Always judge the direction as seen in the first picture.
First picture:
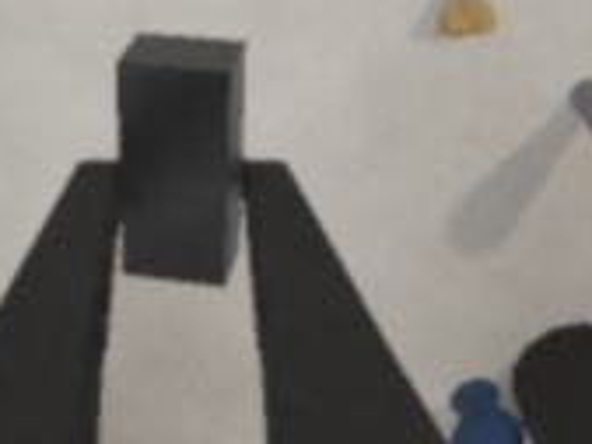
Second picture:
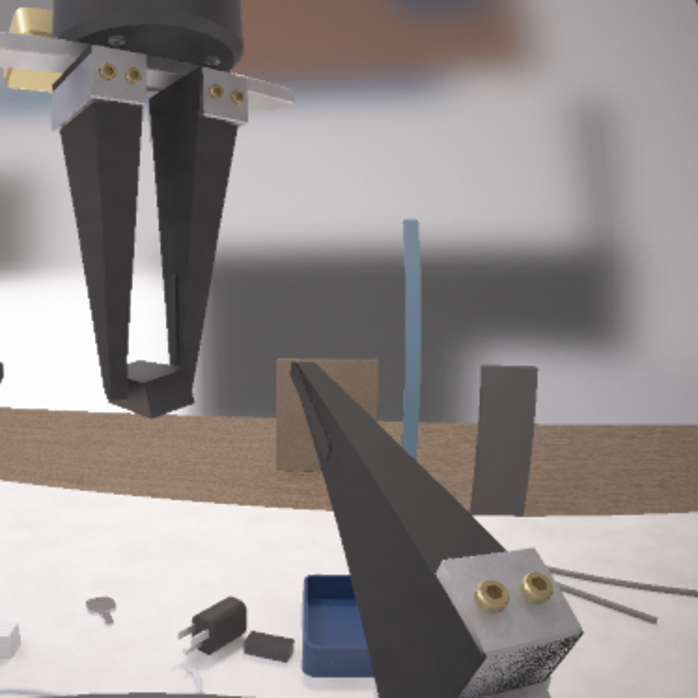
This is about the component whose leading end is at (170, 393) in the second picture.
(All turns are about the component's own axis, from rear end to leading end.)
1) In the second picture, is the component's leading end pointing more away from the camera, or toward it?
toward
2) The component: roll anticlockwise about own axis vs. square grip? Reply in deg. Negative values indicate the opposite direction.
-13
